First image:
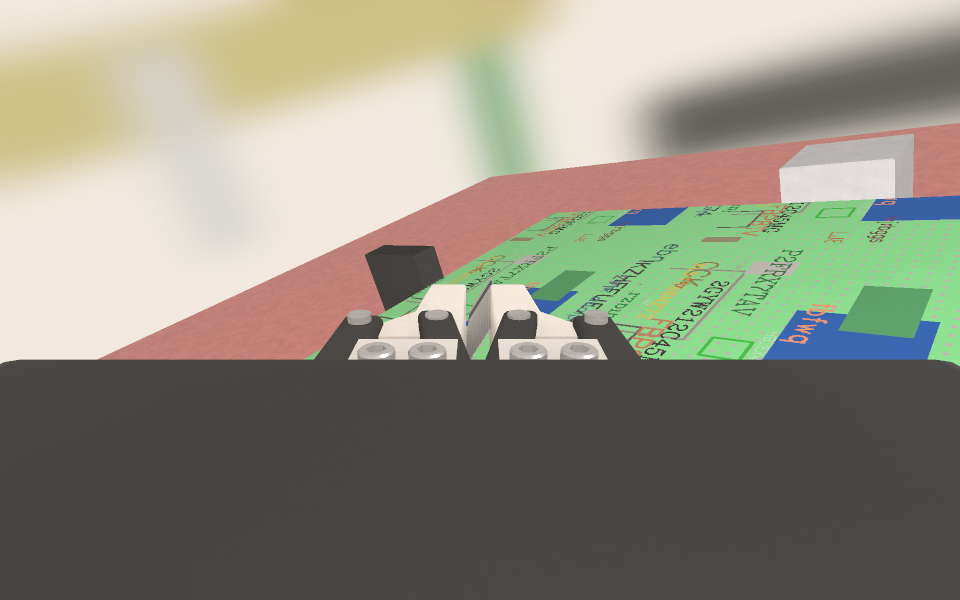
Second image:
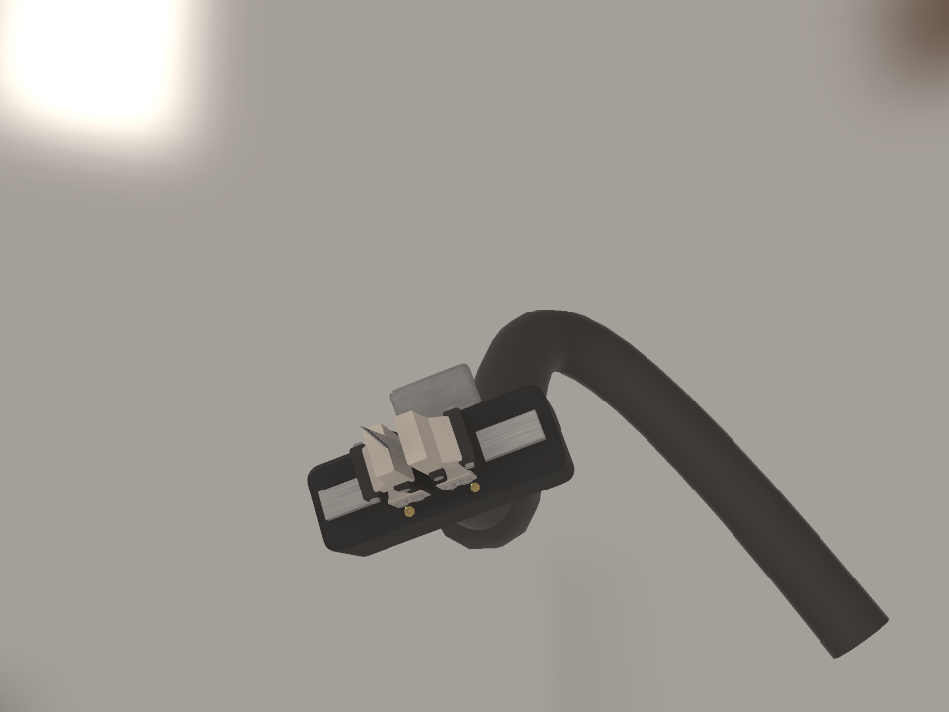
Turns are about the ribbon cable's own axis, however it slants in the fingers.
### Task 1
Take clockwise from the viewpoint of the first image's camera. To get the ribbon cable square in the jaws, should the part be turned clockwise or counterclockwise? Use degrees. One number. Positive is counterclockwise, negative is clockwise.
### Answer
31
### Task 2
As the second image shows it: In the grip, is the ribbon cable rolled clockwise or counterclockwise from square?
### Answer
Counterclockwise
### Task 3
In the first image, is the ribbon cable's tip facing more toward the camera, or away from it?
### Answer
Away
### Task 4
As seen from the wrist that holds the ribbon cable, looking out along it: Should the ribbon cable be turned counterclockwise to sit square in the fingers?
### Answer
Yes
